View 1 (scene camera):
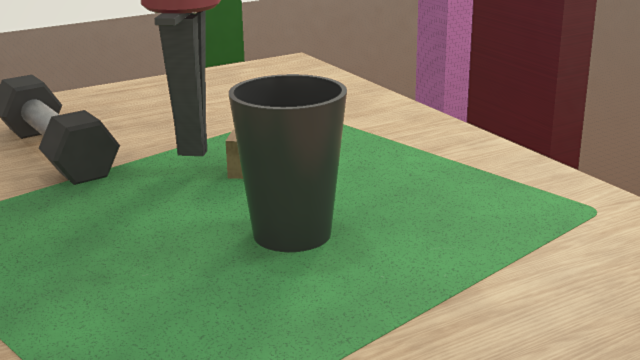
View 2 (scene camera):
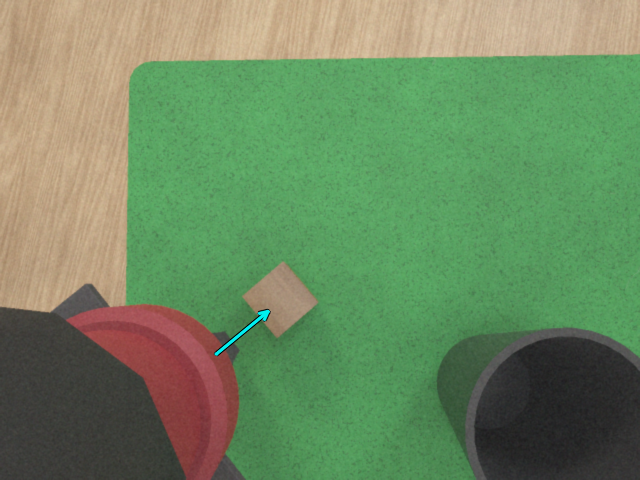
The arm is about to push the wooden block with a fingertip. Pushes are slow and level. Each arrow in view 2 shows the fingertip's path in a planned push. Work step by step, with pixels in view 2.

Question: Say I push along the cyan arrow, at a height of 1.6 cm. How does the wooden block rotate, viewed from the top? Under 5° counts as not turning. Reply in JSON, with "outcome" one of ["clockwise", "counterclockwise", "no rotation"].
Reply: Center of mass: (282, 298)
Path: (216, 353) to (267, 311)
The line of the push goes through the center of mass.
That leaves almost no lever to turn it.
Answer: {"outcome": "no rotation"}
